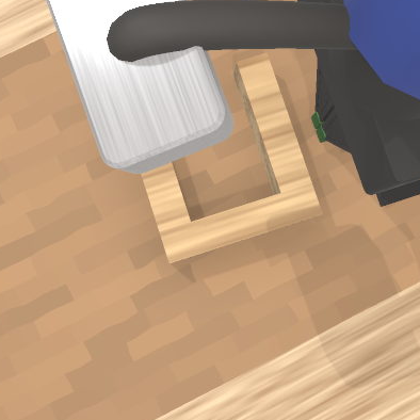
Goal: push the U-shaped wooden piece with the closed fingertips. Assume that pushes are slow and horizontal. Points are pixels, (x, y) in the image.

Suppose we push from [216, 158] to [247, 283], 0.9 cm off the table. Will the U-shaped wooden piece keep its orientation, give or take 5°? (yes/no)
yes
